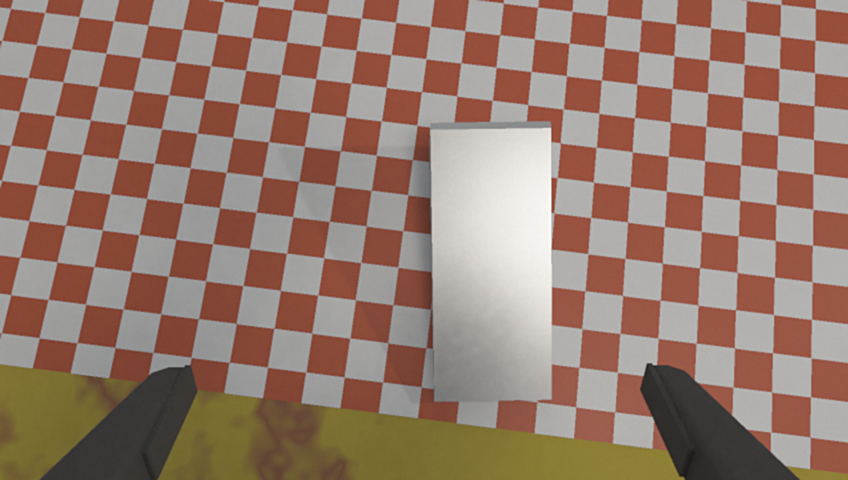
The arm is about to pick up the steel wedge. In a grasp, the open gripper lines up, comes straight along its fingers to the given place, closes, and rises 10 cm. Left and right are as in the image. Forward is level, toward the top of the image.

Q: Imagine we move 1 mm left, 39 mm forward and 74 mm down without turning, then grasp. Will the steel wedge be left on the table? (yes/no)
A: yes

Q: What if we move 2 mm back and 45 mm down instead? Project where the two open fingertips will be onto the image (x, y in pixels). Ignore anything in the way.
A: (269, 373) and (568, 372)
